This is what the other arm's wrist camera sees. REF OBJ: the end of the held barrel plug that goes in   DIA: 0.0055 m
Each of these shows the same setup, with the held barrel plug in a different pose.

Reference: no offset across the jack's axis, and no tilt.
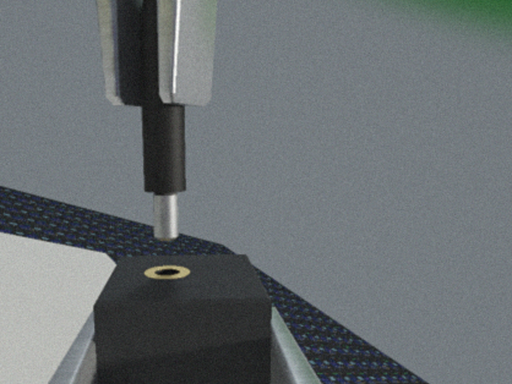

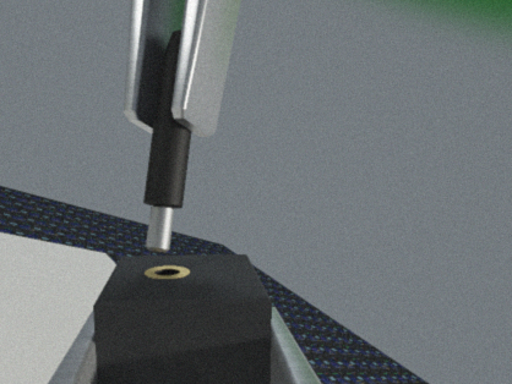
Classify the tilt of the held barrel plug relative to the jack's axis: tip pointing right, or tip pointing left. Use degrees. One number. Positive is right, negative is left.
-9
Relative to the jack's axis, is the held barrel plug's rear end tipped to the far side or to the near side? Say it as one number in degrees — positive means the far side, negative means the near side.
+15
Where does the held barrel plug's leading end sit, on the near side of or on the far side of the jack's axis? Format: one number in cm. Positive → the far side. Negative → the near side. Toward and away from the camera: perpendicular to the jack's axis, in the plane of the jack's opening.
+0.28
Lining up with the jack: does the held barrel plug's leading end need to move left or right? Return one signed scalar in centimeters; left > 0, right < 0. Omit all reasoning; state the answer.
-0.22
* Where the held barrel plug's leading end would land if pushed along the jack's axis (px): (157, 269)

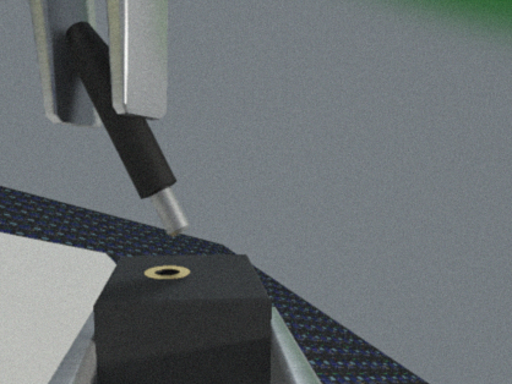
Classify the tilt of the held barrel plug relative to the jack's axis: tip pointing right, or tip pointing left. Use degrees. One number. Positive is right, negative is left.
+25
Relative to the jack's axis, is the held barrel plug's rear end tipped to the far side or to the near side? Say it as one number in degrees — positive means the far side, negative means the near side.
+15
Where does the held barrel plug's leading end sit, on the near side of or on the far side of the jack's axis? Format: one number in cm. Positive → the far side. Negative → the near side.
+0.05
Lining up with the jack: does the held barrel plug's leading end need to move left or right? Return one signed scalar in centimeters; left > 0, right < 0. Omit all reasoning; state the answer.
+0.32
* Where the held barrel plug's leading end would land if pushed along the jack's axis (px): (181, 271)

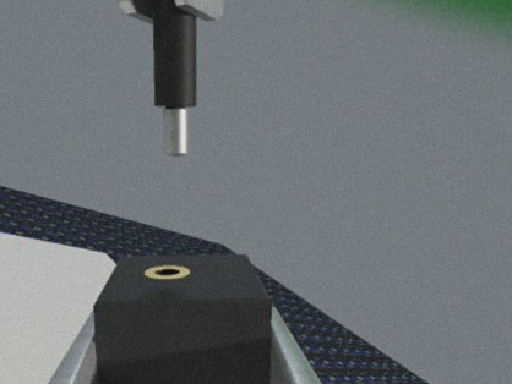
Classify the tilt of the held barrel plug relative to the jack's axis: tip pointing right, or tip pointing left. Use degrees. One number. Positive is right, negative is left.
-1
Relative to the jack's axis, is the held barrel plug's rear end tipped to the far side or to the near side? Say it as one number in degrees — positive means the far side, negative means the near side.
-1
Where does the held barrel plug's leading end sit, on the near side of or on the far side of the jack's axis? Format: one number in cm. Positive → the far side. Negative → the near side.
+0.34
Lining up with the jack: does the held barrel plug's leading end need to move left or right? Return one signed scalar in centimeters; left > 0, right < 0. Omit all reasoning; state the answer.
+0.26
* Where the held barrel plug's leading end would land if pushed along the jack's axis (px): (178, 267)

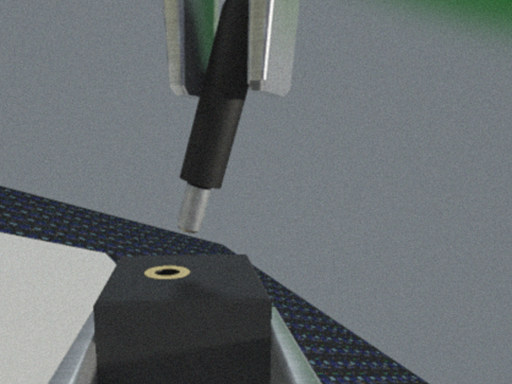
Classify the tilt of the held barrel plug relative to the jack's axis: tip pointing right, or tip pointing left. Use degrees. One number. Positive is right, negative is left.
-15
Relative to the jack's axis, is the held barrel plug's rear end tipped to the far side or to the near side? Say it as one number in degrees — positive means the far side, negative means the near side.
-4
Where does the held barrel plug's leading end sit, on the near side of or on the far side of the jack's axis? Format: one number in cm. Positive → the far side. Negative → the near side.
-0.25
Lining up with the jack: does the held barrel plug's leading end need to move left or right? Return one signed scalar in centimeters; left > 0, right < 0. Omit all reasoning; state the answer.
+0.48
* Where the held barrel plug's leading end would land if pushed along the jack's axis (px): (188, 274)
